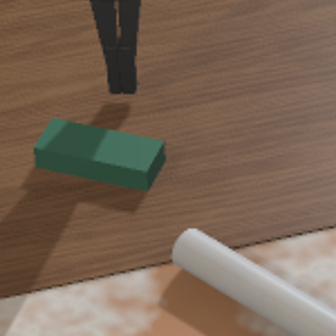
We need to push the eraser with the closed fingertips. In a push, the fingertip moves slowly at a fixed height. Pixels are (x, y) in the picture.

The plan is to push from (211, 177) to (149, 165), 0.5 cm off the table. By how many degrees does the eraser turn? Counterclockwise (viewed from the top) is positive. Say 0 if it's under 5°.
0
